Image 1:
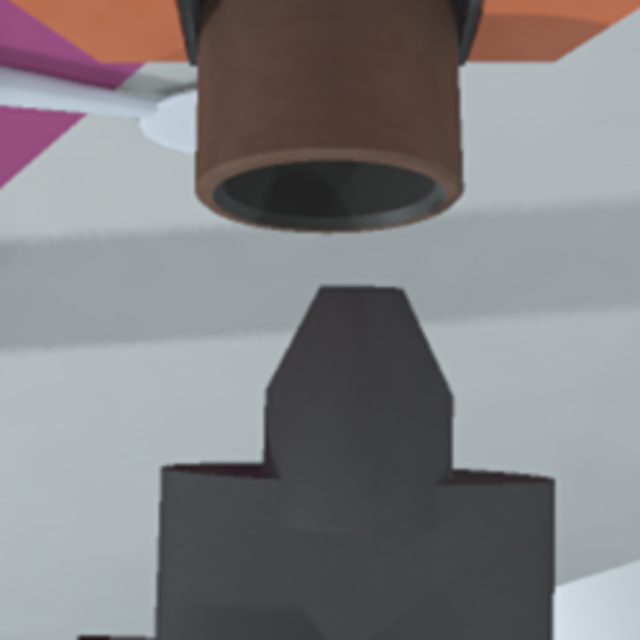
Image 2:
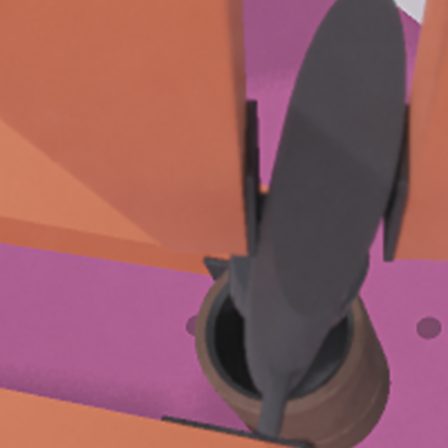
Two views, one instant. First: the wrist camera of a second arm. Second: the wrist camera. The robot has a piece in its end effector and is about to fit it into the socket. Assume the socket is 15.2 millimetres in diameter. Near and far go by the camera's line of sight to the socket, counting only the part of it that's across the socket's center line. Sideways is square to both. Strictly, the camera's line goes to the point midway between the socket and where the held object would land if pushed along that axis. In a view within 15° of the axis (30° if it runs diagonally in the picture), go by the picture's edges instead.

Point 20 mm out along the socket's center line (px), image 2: (240, 266)
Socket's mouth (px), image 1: (329, 197)
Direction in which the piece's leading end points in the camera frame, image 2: [-0.10, 0.29, 0.95]
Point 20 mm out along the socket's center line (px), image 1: (331, 484)
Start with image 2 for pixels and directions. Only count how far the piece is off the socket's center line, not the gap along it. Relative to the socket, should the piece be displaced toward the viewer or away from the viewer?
Toward the viewer
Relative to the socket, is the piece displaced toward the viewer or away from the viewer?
Away from the viewer
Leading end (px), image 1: (361, 287)
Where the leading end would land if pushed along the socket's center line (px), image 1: (360, 203)
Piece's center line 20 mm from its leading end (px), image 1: (355, 577)
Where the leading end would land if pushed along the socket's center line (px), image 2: (297, 311)
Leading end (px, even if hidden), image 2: (286, 293)
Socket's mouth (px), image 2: (279, 328)
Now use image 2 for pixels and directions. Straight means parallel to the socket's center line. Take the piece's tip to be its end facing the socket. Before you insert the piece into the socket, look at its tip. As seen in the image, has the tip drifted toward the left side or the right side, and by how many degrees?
The left side, 11 degrees
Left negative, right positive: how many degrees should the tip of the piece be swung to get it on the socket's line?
11°
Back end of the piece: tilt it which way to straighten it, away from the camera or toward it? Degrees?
Away from the camera, 12°
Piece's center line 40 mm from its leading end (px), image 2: (330, 170)
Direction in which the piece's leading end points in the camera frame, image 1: [0.03, -0.99, 0.12]
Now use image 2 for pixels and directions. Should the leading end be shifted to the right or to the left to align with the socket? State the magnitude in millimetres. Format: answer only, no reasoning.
Left, 2.7 mm
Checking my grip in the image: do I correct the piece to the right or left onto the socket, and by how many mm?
Left, 2.7 mm
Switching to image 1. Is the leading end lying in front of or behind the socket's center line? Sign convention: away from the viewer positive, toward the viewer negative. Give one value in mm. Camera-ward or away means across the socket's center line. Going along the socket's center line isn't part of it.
1.6
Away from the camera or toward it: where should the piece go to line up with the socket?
Toward it
